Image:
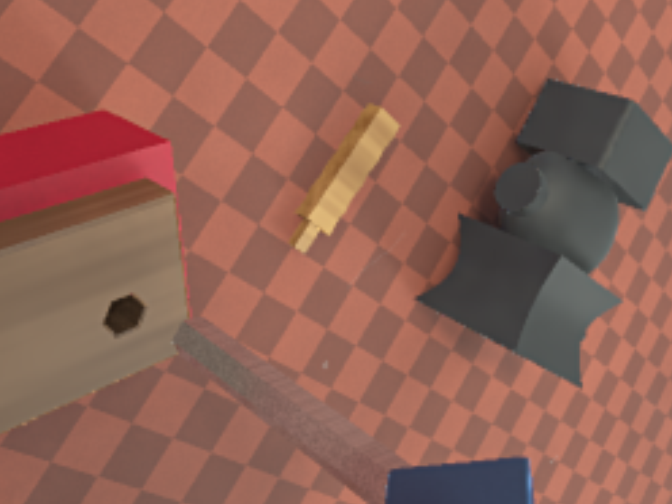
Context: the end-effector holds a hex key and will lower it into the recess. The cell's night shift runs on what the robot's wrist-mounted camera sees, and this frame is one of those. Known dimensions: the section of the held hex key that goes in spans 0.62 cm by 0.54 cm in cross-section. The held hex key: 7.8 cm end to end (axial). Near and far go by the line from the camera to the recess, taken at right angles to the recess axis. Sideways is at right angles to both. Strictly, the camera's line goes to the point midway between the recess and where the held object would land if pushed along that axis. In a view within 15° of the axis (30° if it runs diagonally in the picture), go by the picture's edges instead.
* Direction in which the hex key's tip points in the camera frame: [-0.70, -0.21, 0.68]
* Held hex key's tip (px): (190, 334)
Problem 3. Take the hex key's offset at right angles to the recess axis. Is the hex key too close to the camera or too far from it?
Too far
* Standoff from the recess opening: 11.6 mm
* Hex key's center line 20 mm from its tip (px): (268, 393)
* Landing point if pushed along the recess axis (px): (151, 305)
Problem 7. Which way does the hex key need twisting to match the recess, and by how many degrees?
Counterclockwise, 11°
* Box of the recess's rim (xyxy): [105, 295, 144, 335]
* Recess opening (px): (125, 315)
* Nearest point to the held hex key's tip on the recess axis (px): (163, 345)
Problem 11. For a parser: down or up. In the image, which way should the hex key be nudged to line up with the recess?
down
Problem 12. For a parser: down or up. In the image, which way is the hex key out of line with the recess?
up
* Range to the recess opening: 15.2 cm
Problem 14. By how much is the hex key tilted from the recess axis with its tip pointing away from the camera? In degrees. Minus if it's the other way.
0
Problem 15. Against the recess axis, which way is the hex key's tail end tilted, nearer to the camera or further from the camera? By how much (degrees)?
0°
